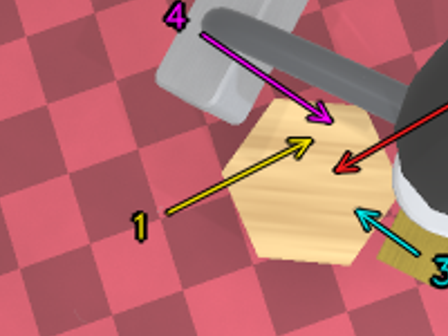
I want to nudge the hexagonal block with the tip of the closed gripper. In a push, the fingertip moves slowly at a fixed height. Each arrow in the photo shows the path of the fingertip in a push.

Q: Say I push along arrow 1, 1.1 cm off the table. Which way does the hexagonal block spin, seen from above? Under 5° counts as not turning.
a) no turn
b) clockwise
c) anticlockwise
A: b
